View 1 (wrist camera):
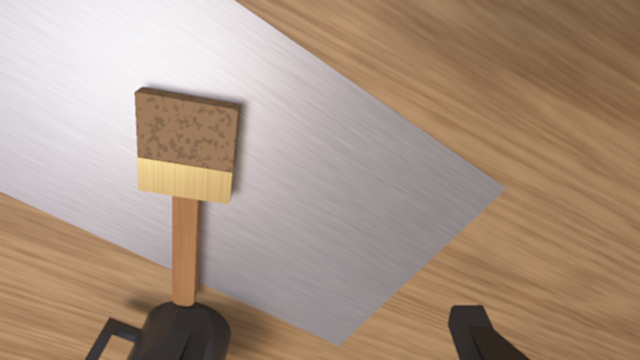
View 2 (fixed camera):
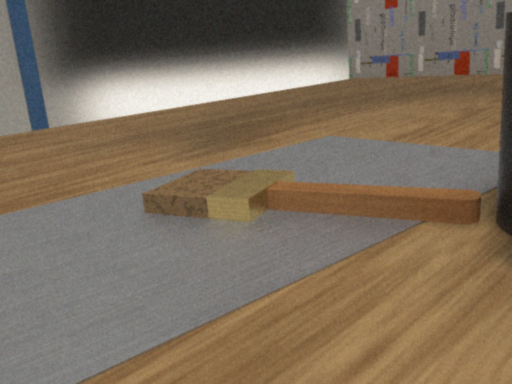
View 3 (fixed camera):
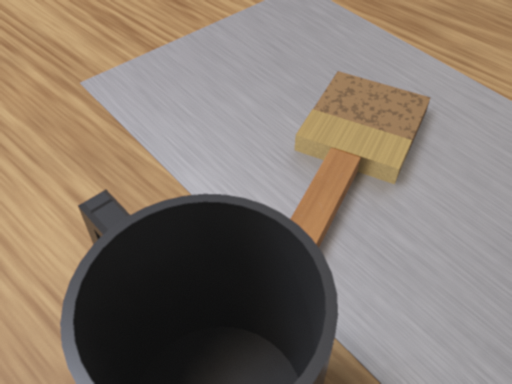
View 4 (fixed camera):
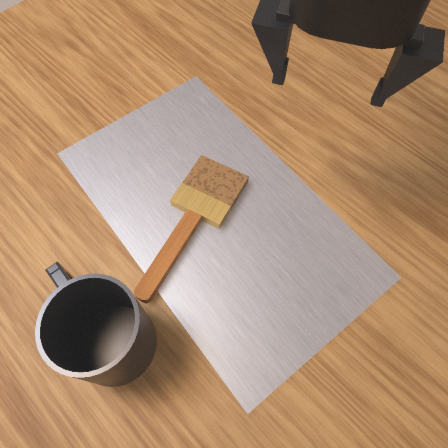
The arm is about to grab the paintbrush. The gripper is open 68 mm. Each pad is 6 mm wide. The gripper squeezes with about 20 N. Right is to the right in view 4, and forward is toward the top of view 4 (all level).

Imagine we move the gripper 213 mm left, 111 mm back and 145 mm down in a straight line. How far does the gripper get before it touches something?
About 260 mm
